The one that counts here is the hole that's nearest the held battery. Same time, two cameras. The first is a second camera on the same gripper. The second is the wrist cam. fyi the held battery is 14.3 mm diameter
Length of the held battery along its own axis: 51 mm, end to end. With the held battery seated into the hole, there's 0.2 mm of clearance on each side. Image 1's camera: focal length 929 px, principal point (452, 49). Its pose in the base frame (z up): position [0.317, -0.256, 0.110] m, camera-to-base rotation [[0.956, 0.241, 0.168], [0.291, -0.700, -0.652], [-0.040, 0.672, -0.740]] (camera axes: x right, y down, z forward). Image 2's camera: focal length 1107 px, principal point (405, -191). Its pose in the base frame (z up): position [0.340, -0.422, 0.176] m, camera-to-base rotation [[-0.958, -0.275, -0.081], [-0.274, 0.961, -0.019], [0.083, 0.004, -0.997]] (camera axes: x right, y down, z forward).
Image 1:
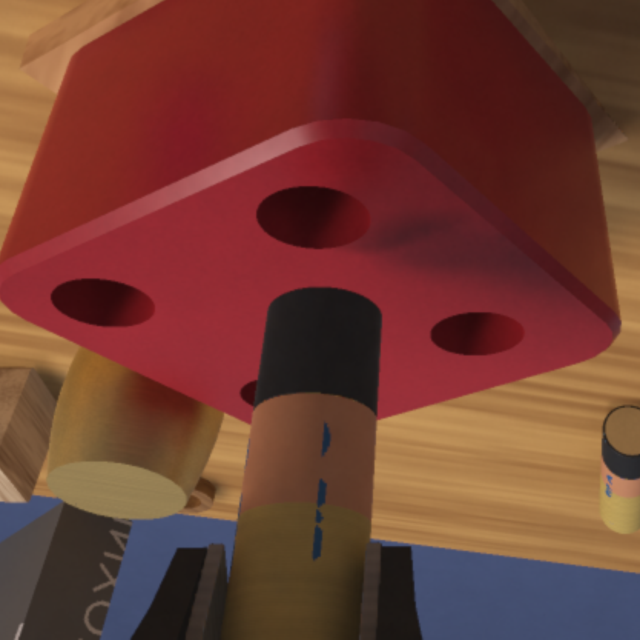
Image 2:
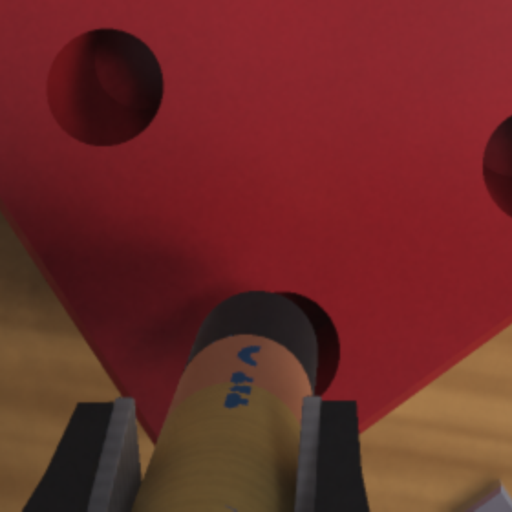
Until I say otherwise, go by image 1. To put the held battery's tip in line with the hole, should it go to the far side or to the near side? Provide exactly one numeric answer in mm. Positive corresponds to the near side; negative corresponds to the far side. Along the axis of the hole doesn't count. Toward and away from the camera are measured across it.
4.0
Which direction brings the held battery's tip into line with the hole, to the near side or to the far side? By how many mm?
4.0 mm to the near side
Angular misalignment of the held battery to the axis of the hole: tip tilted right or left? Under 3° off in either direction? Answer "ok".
ok
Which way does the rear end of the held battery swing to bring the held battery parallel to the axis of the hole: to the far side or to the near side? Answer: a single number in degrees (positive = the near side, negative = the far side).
0
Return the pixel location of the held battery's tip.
(325, 312)
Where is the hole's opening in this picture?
(313, 218)
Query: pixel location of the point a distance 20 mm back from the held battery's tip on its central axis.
(308, 480)
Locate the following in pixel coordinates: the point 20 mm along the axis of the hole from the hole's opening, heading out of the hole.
(298, 367)
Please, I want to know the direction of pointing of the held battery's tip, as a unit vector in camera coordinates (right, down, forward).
[0.00, -0.73, 0.68]
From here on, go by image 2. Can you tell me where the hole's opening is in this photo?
(281, 352)
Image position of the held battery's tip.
(256, 352)
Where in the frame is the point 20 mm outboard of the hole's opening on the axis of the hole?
(265, 429)
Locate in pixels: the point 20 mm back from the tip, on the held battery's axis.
(236, 437)
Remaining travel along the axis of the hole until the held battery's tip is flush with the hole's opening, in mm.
11.0 mm
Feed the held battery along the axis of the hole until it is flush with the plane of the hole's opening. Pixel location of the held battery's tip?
(265, 316)
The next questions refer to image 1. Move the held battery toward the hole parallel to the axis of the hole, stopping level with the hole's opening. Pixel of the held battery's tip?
(331, 236)
